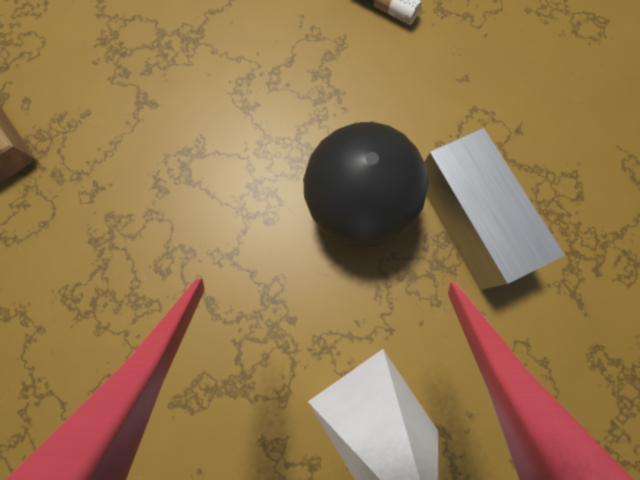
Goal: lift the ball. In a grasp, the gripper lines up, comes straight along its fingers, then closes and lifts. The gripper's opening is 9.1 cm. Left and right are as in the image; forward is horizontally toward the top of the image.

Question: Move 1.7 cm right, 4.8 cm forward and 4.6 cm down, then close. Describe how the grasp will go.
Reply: It slips out of the fingers as they lift.
